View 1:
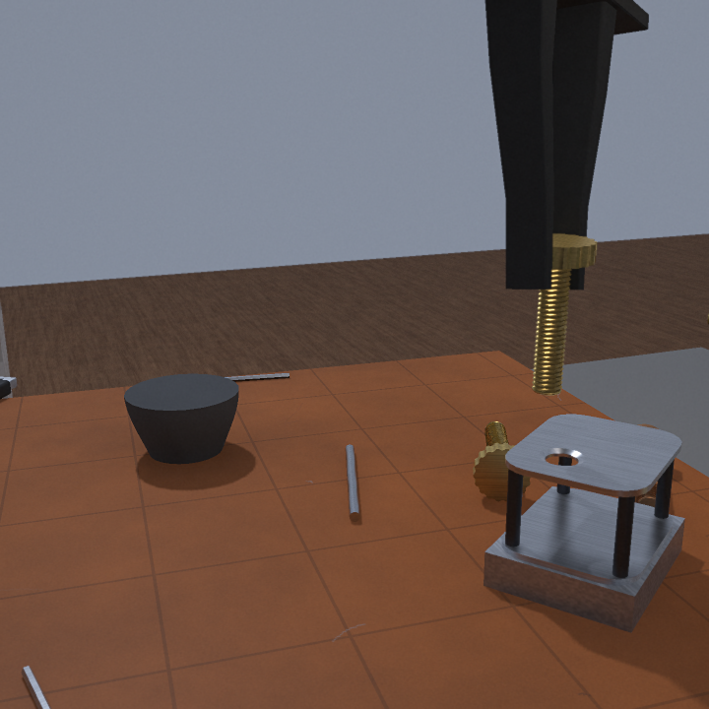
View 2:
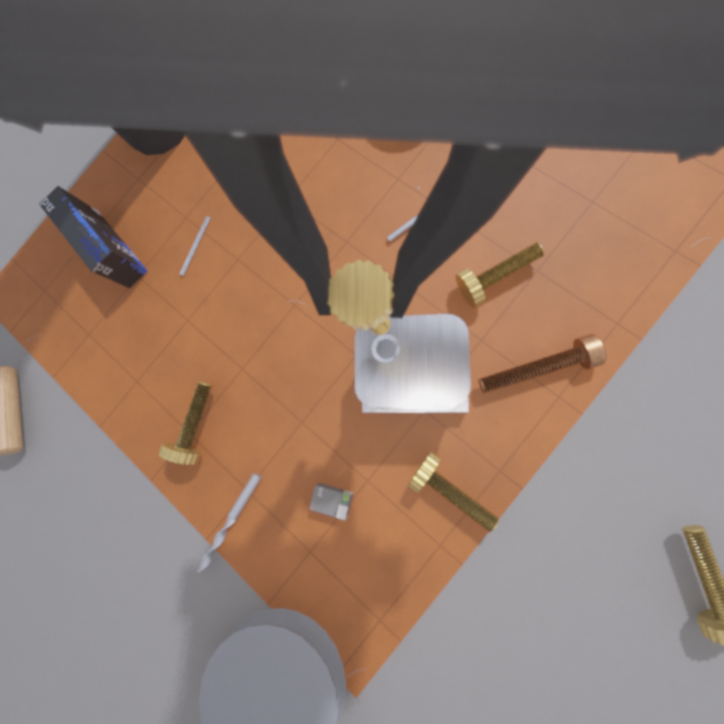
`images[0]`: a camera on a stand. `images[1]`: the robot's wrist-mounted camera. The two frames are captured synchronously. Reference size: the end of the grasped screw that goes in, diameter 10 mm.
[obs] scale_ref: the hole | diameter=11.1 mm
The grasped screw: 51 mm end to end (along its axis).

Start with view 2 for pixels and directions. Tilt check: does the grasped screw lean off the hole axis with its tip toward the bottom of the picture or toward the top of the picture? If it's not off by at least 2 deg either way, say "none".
none

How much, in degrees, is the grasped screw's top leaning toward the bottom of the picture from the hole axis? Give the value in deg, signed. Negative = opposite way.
+1.4

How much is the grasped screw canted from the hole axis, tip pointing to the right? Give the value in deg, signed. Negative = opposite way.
+1.1

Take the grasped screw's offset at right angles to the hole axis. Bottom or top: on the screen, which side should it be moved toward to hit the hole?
bottom
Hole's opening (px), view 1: (562, 456)
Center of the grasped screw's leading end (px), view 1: (546, 390)
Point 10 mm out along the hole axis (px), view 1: (563, 429)
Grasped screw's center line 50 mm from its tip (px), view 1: (557, 242)
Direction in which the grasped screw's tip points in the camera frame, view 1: [0.00, 0.95, 0.31]
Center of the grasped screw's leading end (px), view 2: (380, 325)
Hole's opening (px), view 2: (385, 348)
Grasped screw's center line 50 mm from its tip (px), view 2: (359, 293)
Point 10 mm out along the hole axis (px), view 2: (383, 344)
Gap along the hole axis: 22.4 mm
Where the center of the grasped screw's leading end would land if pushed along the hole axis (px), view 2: (385, 335)
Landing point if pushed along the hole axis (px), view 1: (543, 452)

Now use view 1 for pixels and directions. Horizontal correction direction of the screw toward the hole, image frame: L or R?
R
